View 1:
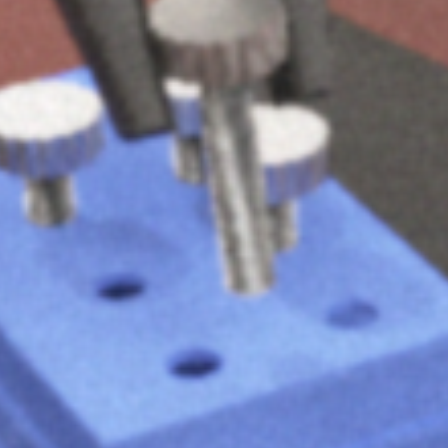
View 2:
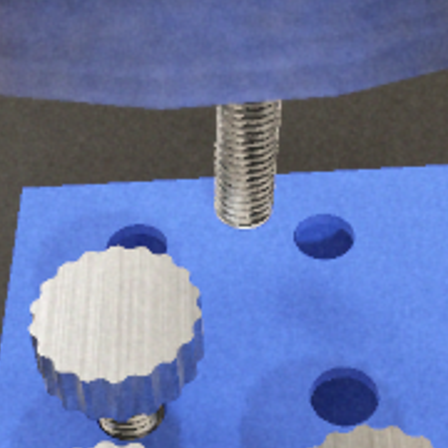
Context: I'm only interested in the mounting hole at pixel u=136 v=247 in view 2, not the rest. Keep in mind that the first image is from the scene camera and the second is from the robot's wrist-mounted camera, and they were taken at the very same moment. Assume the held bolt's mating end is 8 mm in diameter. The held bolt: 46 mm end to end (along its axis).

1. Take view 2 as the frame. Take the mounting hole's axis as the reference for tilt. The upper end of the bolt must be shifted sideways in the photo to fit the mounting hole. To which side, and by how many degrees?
Left, 4°
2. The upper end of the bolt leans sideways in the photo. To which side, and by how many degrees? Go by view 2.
Right, 4°
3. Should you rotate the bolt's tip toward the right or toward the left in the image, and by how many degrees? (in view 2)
Toward the right, 4°
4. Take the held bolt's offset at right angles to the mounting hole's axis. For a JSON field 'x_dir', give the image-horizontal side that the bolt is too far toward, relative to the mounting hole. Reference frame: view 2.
right
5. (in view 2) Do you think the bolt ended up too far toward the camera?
Yes
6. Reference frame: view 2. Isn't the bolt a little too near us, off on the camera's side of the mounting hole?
Yes
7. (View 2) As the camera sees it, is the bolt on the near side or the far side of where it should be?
the near side
